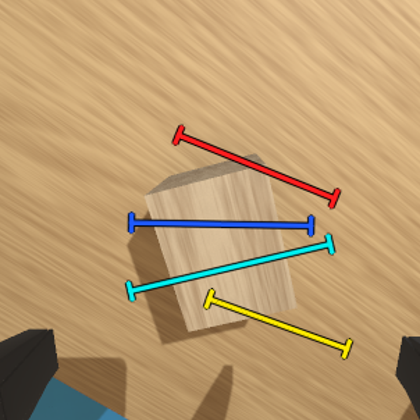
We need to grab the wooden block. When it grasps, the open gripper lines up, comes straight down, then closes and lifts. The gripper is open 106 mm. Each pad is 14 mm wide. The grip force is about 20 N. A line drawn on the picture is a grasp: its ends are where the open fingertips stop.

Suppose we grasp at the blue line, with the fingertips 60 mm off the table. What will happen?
It's held firmly, and lifts cleanly.
